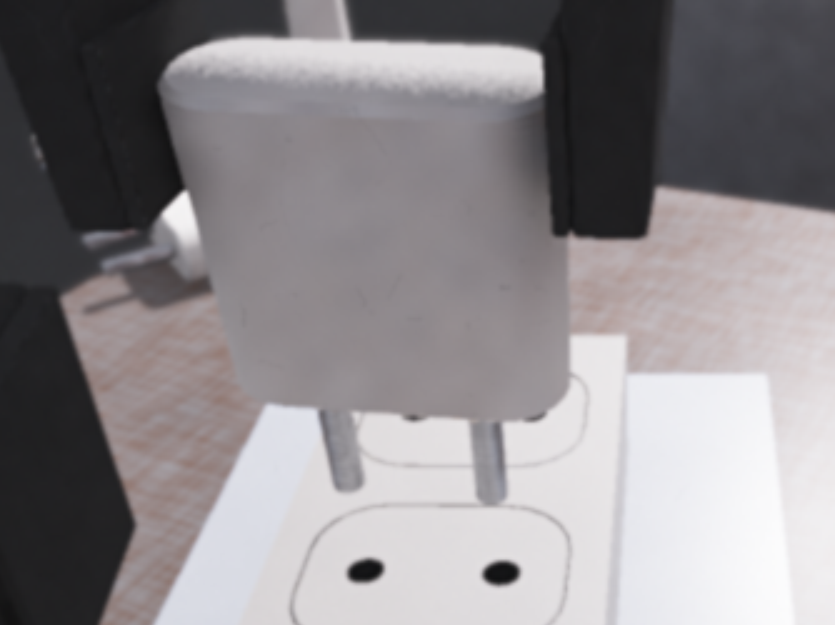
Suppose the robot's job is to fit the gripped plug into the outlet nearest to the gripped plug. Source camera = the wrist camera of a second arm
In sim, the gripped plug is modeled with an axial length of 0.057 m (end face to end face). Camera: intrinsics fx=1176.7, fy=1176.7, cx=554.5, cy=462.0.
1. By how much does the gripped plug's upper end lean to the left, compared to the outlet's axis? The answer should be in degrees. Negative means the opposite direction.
0
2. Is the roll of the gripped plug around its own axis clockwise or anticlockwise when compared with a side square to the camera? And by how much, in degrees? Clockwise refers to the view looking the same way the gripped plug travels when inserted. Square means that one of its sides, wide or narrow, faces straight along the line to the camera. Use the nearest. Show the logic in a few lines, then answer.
Across its lower end, its midline runs from (334, 483) to (508, 497)
Square to the camera, that would run from (331, 503) to (508, 477)
So it's rolled about 19° clockwise
=> 19° clockwise
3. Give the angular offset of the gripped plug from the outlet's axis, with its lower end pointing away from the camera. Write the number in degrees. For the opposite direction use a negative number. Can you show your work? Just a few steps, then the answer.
Lower end at (420, 490)
50 mm back along its center line: (368, 137)
If it were straight, that would be at (363, 113)
The difference has a component of 20.5 px nearer to the camera
At about 3.38 px/mm, that's 20.5 / 3.38 = 6.1 mm
Its upper end leans asin(6.1 / 50) = 7° that way, so its lower end points further from the camera
=> 7
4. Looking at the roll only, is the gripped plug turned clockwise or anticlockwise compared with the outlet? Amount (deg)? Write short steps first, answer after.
Across its lower end, its midline runs from (334, 483) to (508, 497)
Matched to the outlet, that would run from (333, 487) to (509, 493)
So it's rolled about 3° clockwise
=> 3° clockwise
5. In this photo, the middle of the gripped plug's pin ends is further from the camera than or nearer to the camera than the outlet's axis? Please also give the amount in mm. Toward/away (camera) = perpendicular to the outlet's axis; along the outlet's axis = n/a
0.5 mm nearer
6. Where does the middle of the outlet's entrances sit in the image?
(433, 571)
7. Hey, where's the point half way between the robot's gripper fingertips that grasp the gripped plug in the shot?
(376, 187)
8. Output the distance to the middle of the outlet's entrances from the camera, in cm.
16.4 cm
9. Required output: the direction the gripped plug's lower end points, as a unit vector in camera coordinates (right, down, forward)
[0.03, 0.73, 0.68]
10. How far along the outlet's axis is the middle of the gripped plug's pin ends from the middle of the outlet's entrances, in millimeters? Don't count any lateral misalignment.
14.6 mm
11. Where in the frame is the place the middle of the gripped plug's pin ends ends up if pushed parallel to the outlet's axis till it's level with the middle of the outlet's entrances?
(433, 574)
